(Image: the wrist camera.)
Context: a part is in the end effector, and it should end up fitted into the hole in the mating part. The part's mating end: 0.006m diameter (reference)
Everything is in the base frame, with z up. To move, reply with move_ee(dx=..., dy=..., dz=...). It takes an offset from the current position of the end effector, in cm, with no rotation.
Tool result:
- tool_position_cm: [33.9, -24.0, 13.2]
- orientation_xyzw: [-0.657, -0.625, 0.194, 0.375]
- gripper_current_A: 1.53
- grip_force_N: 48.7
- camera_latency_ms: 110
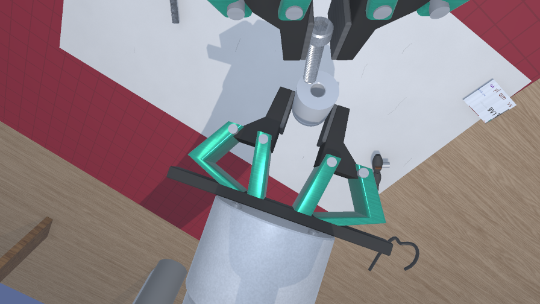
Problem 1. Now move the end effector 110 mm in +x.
move_ee(dx=11.0, dy=0.0, dz=0.0)

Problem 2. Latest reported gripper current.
1.53 A
